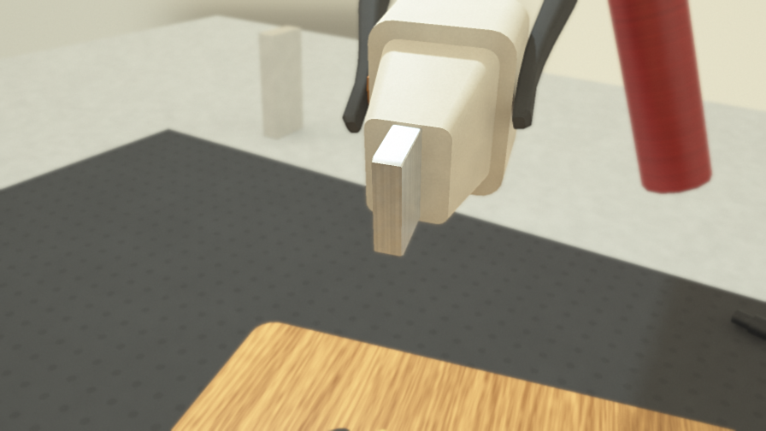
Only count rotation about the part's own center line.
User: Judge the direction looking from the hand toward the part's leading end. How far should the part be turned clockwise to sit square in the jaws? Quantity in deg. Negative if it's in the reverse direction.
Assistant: 10
